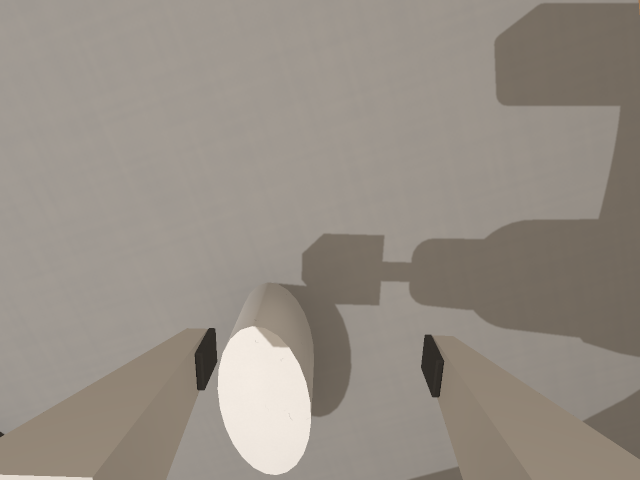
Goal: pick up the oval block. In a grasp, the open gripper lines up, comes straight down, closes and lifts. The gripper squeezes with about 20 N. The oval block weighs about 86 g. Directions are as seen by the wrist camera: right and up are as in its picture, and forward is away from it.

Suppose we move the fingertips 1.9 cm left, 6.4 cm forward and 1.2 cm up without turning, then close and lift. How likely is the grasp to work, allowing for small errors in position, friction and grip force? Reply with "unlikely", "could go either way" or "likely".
could go either way

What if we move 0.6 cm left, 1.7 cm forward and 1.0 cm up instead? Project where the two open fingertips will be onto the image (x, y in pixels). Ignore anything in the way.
(211, 303) and (391, 308)

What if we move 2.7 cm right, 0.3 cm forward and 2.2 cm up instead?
(304, 274) and (505, 280)

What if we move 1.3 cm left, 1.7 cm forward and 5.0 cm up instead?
(192, 192) and (373, 197)

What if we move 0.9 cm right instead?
(247, 344) and (452, 350)
